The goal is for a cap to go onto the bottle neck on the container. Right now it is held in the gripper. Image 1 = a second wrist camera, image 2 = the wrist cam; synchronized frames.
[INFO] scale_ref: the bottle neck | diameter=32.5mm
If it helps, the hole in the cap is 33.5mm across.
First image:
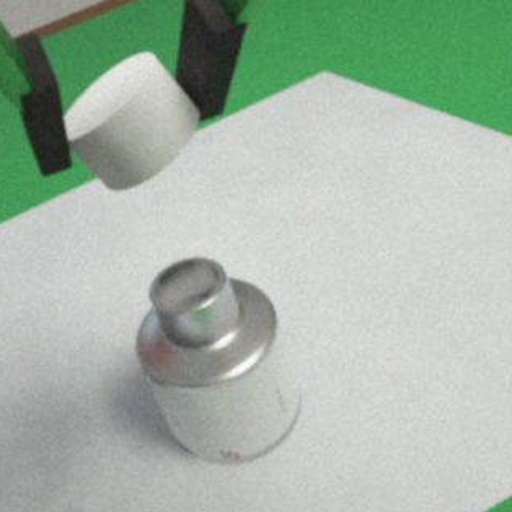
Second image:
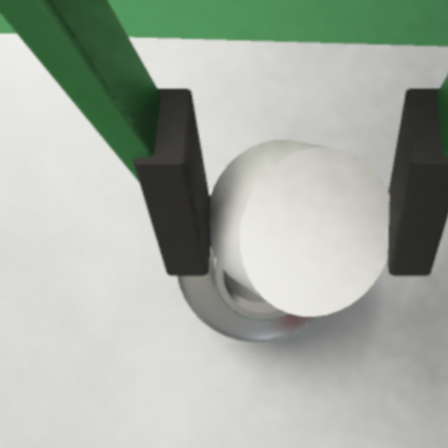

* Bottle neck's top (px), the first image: (186, 282)
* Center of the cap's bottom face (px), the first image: (150, 146)
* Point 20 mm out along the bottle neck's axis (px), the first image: (171, 243)
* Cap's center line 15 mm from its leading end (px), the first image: (119, 111)
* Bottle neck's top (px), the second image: (262, 274)
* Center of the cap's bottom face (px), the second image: (279, 217)
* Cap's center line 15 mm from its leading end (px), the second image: (306, 228)
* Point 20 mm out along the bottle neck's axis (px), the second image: (267, 285)
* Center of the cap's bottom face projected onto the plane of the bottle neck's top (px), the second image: (260, 195)
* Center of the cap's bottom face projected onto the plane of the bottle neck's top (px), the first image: (216, 321)
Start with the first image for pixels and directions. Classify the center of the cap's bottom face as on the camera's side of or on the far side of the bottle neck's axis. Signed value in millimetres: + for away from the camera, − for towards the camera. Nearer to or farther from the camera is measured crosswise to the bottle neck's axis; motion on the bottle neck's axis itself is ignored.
-26.0
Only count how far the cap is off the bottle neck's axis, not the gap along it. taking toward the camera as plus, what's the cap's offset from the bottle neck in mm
+26.0 mm
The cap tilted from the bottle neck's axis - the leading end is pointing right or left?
Right
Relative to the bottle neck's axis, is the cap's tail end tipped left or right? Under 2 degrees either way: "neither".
Left
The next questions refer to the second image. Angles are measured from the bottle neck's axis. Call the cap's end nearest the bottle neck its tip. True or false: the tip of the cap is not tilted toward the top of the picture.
False
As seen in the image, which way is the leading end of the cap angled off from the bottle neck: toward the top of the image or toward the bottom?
top
